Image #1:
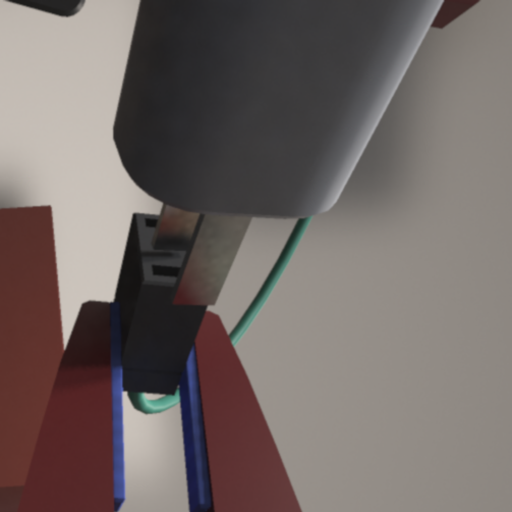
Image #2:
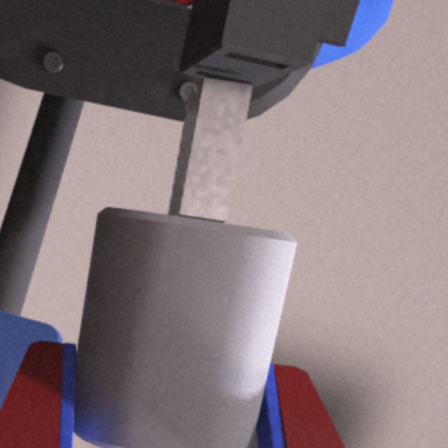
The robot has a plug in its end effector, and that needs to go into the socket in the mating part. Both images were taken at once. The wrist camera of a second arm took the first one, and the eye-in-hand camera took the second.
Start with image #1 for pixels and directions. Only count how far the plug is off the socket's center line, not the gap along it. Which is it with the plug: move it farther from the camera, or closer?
Move it farther from the camera, 7.7 mm.
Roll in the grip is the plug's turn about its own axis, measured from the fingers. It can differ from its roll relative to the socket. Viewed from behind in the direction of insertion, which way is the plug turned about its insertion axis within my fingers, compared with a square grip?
Anticlockwise
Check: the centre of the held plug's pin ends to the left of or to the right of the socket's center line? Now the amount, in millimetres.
2.6 mm right
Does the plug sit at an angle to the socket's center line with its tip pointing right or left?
Left
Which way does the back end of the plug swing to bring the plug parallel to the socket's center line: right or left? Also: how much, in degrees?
2° left
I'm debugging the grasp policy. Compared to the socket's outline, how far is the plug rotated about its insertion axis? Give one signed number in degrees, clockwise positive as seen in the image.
-7°
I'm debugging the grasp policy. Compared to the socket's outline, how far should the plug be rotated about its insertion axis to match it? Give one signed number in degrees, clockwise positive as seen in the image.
7°
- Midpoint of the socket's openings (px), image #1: (171, 247)
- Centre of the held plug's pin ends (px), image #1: (180, 274)
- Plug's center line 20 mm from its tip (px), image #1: (225, 150)
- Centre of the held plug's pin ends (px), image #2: (219, 87)
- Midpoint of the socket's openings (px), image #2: (238, 70)
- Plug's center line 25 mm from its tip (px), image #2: (184, 271)
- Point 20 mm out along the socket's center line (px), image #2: (202, 231)
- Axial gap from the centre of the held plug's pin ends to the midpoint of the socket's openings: 0.9 mm
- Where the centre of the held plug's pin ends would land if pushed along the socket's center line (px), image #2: (220, 80)
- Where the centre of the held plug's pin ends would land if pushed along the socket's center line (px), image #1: (179, 279)
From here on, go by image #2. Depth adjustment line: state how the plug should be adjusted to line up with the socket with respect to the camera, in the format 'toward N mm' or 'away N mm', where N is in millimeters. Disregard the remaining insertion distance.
toward 7.9 mm
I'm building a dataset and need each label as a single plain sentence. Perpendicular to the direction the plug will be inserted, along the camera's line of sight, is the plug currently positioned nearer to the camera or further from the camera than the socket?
It is positioned further from the camera.
